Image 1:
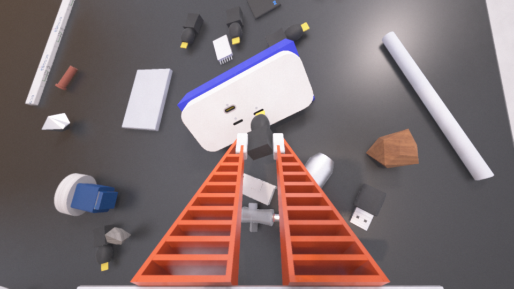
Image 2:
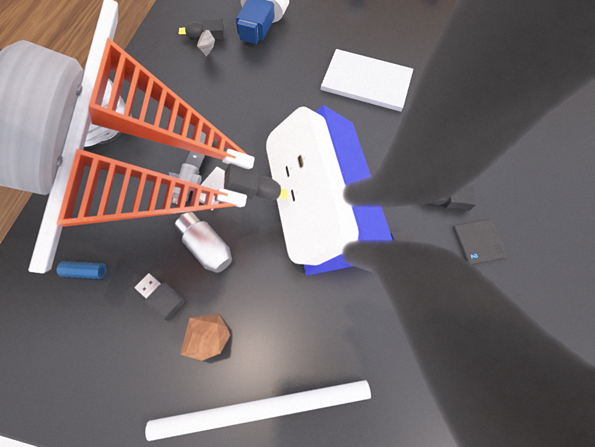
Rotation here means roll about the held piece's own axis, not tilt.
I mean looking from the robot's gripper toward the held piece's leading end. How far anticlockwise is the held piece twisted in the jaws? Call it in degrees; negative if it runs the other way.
29

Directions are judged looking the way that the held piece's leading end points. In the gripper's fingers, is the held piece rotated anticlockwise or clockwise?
Anticlockwise

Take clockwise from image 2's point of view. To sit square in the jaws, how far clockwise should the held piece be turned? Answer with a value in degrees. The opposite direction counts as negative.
29

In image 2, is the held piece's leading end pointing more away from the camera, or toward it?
Away
